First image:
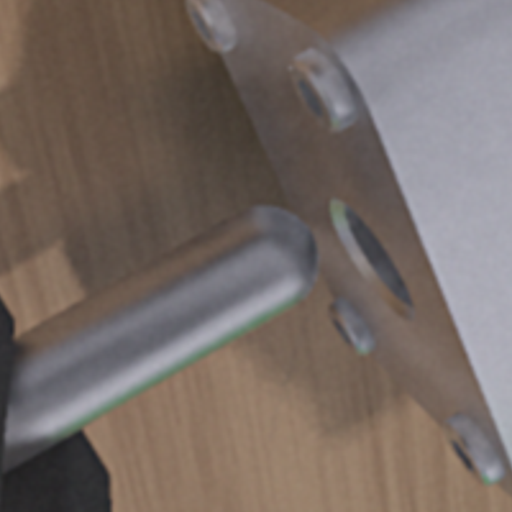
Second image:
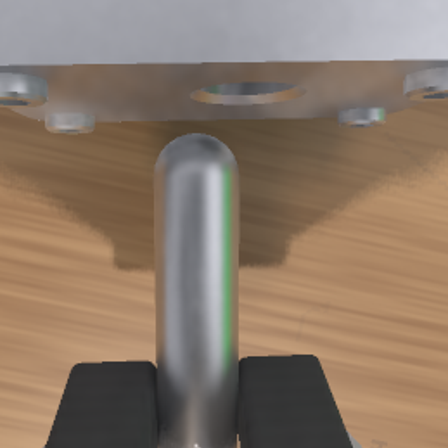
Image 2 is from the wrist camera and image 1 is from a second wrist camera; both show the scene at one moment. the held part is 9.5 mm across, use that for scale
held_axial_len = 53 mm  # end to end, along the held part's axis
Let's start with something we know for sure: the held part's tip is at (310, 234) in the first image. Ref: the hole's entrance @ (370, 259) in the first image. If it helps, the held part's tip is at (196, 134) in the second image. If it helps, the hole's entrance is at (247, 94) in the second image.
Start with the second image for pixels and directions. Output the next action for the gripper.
Shift the held part 5.7 mm right. Then slide it straight in.
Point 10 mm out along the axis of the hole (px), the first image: (277, 316)
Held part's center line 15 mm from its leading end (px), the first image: (161, 317)
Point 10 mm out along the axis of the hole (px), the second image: (249, 187)
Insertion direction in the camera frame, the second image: [-0.02, -0.99, -0.10]
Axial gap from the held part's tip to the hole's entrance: 4.1 mm
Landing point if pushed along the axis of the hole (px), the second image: (195, 95)
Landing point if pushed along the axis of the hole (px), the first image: (349, 210)
